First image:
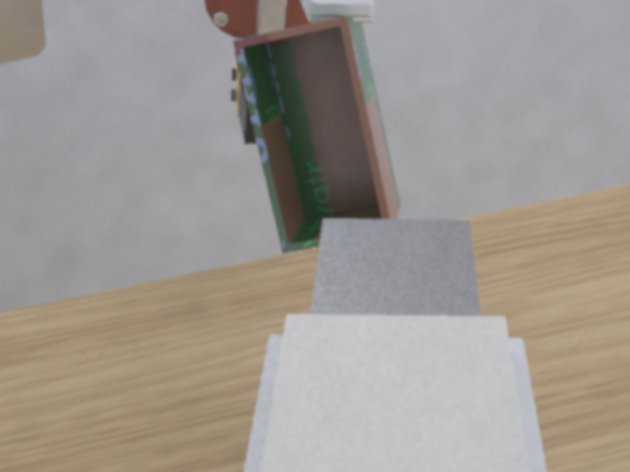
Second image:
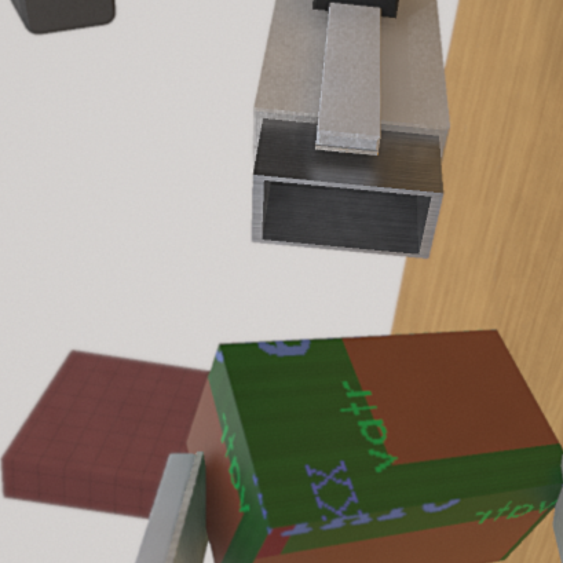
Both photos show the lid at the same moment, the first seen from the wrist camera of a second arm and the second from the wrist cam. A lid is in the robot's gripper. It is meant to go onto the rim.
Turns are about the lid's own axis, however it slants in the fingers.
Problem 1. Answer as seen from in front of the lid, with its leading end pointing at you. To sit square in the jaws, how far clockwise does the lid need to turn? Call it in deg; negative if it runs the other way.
21.0
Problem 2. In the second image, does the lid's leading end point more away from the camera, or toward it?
Away
